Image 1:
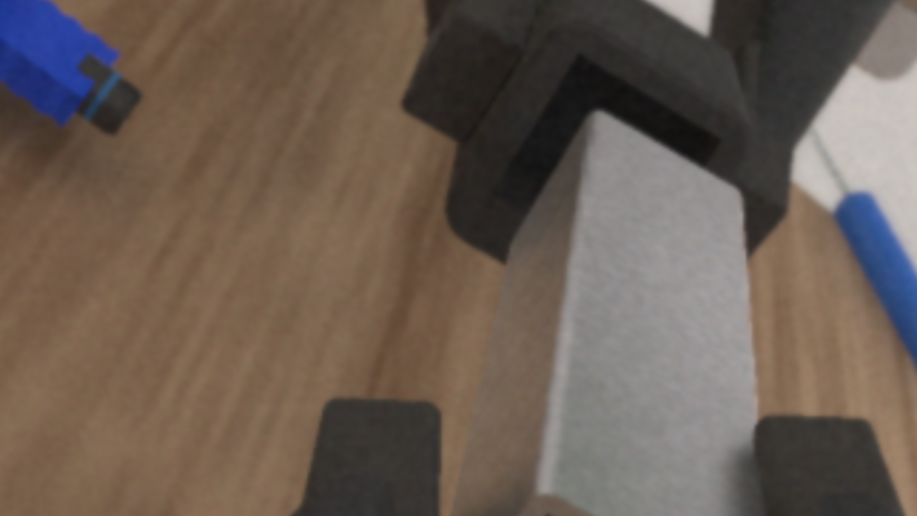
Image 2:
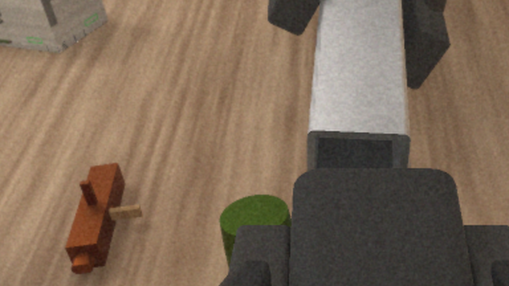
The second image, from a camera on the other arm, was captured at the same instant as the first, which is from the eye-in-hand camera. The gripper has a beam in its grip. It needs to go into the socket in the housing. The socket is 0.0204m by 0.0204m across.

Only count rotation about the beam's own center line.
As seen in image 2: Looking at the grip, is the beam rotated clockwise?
No
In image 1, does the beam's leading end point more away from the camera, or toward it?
Away
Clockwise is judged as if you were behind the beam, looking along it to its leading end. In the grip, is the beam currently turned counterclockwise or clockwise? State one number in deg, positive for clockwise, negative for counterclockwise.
26.8
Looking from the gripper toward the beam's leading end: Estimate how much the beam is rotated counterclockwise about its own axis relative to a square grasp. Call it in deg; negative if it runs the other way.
-26.8
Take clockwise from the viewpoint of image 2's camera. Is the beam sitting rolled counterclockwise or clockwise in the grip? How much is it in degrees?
Counterclockwise, 26.8 deg
